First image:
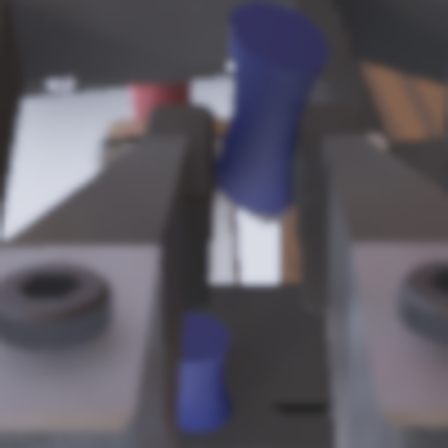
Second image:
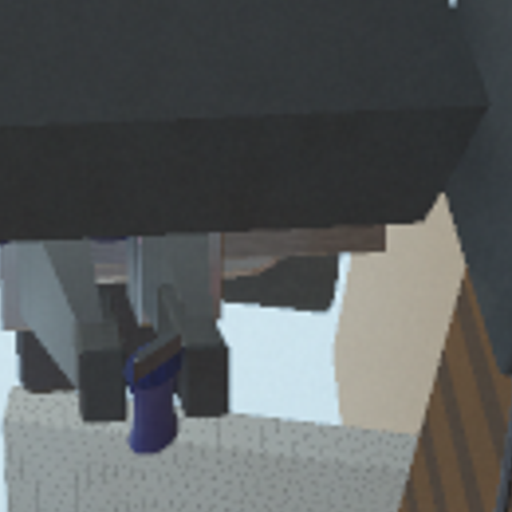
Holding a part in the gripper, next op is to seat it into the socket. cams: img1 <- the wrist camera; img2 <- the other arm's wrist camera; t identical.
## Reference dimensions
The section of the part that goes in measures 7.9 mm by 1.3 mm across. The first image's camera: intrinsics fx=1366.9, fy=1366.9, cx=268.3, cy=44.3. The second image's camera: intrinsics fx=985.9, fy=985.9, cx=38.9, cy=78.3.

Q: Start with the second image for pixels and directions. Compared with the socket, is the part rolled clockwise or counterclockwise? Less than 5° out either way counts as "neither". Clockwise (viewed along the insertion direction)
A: Clockwise
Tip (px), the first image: (248, 210)
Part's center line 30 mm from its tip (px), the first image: (275, 57)
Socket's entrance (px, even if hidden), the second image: (269, 57)
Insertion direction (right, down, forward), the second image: [-0.01, -0.62, -0.78]
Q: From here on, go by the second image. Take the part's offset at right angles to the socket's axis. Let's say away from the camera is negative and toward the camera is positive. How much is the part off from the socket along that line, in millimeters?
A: +7 mm
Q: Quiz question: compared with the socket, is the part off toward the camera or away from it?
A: Toward it
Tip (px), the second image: (154, 345)
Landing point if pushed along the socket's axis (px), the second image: (204, 104)
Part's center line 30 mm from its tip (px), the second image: (154, 425)
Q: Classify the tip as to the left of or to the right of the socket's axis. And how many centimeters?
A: Left, 0.5 cm
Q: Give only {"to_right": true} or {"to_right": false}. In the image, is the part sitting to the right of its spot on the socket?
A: {"to_right": false}
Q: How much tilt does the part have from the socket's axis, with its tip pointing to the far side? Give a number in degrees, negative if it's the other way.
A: -2
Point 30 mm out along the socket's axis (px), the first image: (308, 329)
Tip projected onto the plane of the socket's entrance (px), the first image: (250, 372)
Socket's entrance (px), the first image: (301, 408)
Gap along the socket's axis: 5.2 cm
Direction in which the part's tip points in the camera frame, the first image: [-0.09, 0.53, 0.85]
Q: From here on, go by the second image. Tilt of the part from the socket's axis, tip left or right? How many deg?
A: Left, 5°
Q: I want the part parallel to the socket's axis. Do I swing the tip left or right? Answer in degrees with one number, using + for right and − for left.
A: 5
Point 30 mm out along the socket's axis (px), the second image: (223, 224)
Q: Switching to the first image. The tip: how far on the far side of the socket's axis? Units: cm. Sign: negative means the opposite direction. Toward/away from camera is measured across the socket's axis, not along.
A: 0.5
